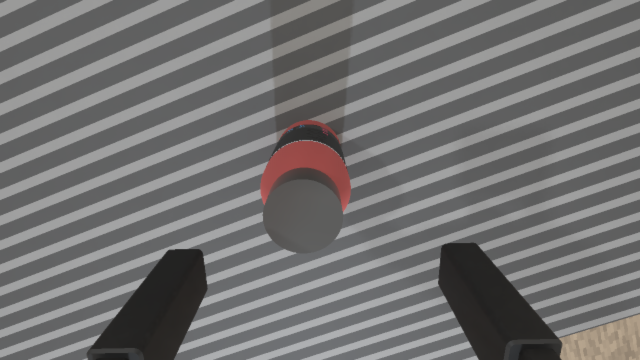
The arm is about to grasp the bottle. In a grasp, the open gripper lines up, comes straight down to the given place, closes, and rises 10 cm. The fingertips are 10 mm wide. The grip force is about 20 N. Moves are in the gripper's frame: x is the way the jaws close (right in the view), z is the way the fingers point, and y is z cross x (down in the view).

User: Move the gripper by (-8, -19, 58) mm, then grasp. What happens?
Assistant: It slips out as the fingers close.
